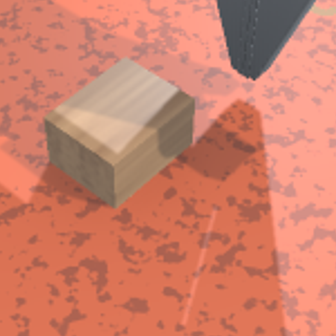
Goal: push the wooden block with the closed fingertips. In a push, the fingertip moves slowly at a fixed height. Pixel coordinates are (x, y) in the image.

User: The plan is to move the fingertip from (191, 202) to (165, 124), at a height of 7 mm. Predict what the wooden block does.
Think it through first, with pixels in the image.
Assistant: In the image, it goes mostly up.
The center of mass is at (120, 130).
The push's line passes right of the center of mass.
Pushing up, right of the center of mass, turns it counterclockwise.
Answer: It slides, and turns counterclockwise by about 30° (seen from above).
